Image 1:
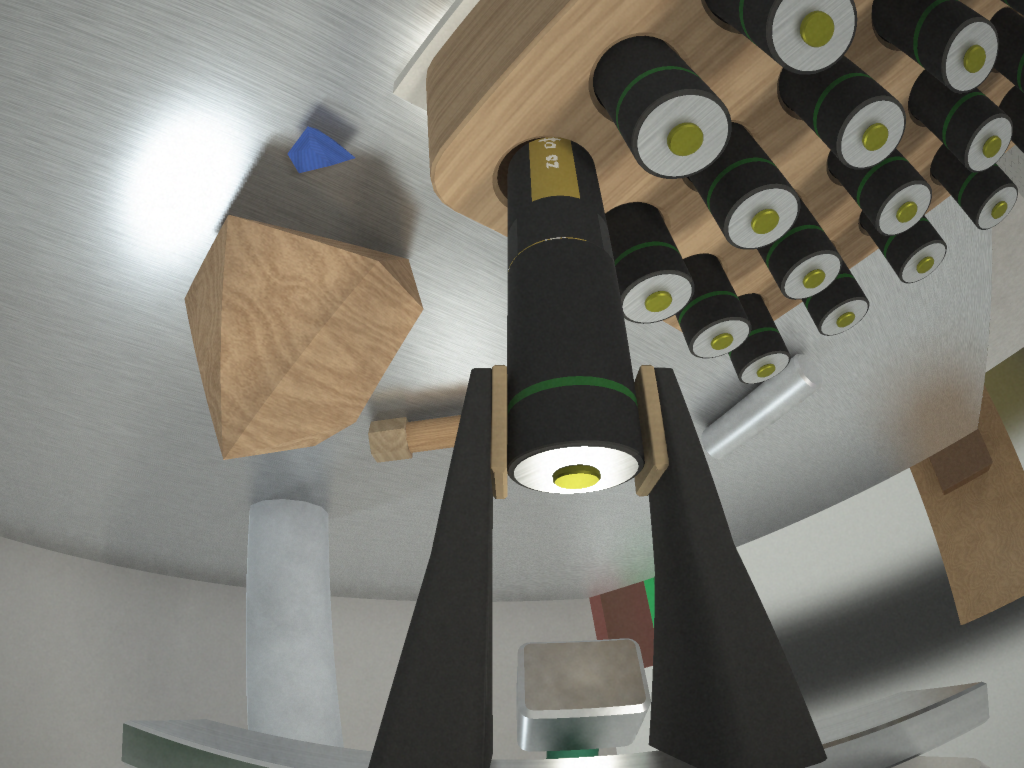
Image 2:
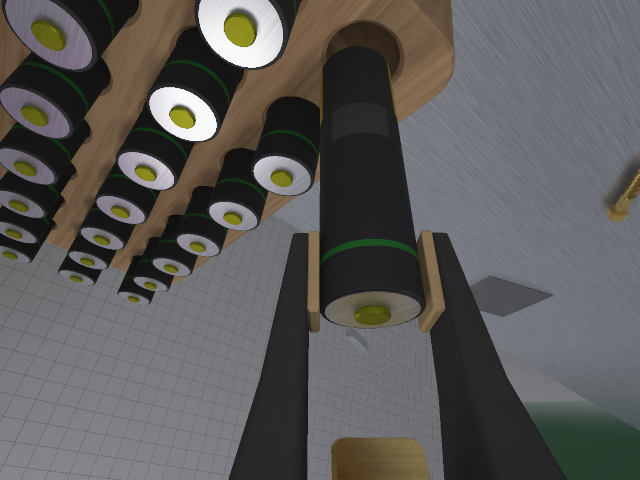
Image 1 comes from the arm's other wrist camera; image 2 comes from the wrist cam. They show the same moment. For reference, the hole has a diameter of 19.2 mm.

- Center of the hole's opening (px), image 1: (542,177)
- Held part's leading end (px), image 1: (551,172)
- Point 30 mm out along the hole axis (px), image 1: (573,276)
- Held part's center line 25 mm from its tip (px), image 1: (559,255)
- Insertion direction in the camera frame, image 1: [-0.14, -0.84, 0.53]
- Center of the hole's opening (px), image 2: (362,61)
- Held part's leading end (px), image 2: (354,78)
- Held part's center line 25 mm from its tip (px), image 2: (359,146)
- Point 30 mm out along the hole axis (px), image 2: (350,143)
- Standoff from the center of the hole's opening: 2.7 mm
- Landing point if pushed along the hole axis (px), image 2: (355,72)
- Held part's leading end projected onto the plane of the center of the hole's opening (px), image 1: (549,165)
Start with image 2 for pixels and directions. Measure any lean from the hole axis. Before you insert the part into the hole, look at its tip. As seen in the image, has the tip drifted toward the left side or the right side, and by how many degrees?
The left side, 8 degrees
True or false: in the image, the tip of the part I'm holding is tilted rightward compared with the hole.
False
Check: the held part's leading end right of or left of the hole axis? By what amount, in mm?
Left, 1.2 mm
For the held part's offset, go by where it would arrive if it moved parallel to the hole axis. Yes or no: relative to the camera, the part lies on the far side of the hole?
Yes
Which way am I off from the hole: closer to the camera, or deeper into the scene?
Deeper into the scene.
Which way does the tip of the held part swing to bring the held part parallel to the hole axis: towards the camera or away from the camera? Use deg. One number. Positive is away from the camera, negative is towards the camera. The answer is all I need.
-1
